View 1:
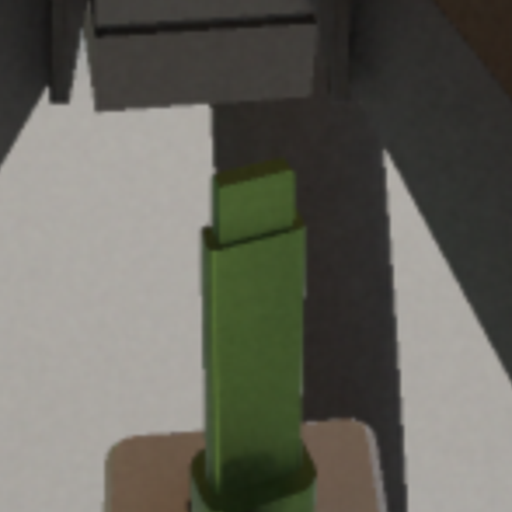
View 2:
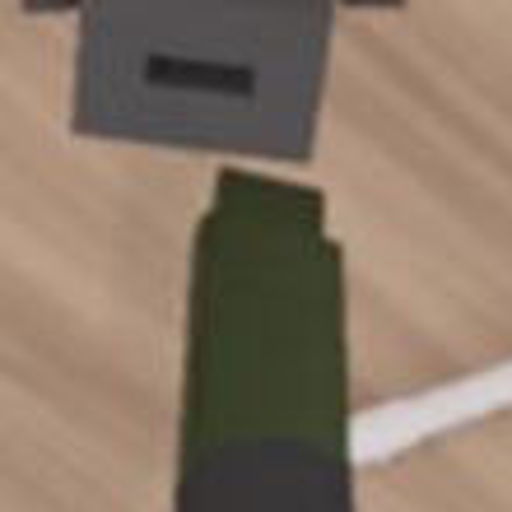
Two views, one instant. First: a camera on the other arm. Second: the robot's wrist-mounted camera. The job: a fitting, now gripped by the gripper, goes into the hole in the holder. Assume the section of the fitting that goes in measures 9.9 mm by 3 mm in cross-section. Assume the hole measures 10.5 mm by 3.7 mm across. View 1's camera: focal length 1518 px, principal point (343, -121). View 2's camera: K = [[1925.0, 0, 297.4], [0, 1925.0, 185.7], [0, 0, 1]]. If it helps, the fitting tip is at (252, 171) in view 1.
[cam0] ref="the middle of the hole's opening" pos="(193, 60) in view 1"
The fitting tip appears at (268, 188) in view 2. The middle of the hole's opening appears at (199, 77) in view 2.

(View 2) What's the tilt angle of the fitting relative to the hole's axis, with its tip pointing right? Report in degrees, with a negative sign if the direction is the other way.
-3
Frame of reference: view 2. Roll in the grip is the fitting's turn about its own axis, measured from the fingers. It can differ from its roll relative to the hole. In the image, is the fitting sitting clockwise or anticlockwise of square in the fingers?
clockwise
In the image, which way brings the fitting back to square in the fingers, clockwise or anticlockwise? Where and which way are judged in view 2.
anticlockwise
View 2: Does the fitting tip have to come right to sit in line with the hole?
No
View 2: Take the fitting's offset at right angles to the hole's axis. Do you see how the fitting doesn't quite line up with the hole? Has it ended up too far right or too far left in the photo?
It's ended up too far right.
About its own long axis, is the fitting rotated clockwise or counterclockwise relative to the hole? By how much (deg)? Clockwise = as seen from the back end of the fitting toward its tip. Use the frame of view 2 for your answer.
10 degrees clockwise
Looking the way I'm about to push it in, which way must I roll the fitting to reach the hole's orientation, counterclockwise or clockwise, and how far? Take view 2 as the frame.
Counterclockwise, 10°.
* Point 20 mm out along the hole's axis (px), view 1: (189, 194)
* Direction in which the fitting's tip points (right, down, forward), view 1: [0.03, -0.88, -0.47]
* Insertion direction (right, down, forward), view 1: [0.07, -0.88, -0.46]
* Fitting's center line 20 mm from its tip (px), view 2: (266, 328)
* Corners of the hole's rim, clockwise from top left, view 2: (147, 54), (254, 68), (250, 100), (144, 86)
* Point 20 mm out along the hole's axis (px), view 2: (179, 195)
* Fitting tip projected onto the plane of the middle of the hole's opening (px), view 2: (278, 87)
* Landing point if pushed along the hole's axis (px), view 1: (259, 55)
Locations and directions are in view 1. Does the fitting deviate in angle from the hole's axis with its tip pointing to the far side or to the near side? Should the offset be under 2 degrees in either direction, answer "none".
none
